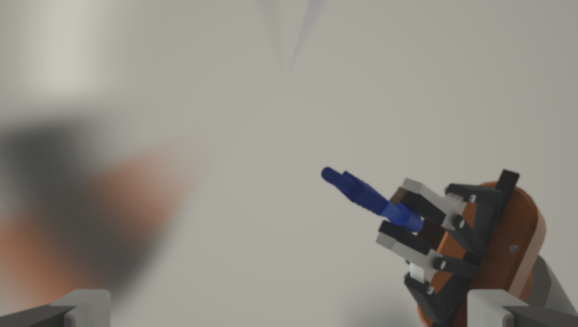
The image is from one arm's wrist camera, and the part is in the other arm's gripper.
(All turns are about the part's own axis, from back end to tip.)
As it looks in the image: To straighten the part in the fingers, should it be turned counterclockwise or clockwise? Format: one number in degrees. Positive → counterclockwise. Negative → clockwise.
16.1

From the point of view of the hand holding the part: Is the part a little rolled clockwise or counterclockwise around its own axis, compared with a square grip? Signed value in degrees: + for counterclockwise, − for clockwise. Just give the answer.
16.1

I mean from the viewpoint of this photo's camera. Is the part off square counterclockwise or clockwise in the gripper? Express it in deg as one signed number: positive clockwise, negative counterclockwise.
16.1
